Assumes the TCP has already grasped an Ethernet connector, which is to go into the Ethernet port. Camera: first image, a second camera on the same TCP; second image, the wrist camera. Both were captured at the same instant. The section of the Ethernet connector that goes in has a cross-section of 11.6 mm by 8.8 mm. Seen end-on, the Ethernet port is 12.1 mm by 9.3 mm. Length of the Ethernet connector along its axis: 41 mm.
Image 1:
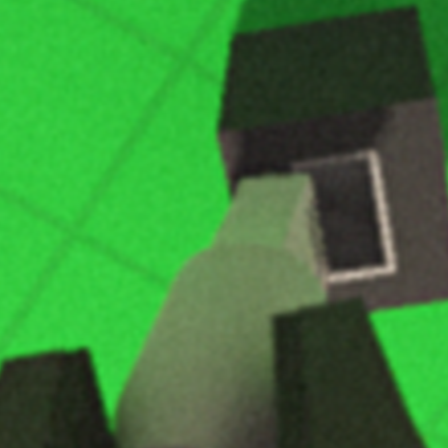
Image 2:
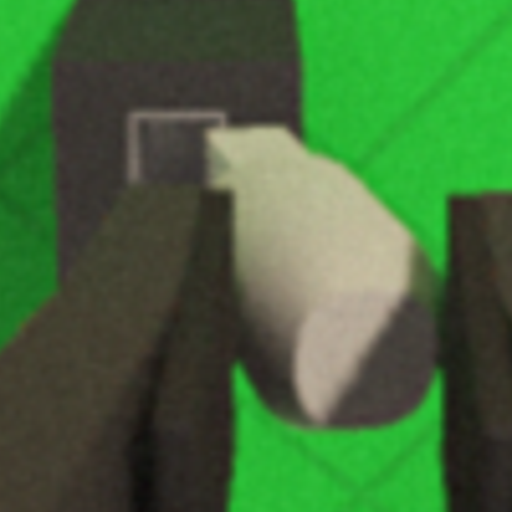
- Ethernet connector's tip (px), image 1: (286, 228)
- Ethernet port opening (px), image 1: (344, 218)
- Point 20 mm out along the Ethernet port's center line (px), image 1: (348, 318)
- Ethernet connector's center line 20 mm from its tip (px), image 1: (241, 344)
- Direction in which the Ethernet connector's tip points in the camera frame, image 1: [0.22, -0.60, 0.77]
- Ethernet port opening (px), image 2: (178, 185)
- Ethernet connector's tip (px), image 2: (244, 195)
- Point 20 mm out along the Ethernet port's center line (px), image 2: (171, 268)
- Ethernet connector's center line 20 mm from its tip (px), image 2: (296, 266)
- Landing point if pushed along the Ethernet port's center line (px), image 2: (244, 190)
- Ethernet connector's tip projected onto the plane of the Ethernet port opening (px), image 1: (287, 223)
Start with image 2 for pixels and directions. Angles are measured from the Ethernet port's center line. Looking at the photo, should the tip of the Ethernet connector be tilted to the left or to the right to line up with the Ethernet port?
To the right.
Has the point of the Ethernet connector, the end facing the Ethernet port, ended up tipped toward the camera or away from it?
Away from it
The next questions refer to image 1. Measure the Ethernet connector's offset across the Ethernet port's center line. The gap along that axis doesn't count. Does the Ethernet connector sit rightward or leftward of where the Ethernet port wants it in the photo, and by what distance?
Leftward, 5.6 mm
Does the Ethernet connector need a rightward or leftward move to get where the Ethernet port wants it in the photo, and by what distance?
Rightward, 5.6 mm
